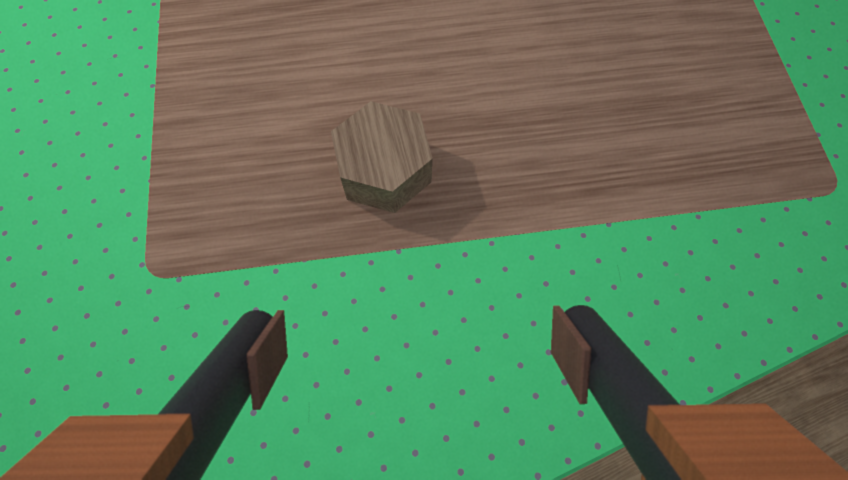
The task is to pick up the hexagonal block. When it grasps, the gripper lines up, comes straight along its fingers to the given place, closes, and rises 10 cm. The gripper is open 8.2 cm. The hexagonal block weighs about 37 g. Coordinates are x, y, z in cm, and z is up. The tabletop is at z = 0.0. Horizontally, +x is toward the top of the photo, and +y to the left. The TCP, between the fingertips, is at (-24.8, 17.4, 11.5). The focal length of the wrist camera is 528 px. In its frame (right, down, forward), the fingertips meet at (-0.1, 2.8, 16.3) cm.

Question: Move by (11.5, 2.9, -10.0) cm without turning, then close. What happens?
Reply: It's held firmly, and lifts cleanly.

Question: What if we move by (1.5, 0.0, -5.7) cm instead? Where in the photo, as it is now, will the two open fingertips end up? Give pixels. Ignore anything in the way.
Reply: (322, 323) and (517, 320)

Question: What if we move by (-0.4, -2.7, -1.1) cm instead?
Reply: (377, 353) and (628, 349)
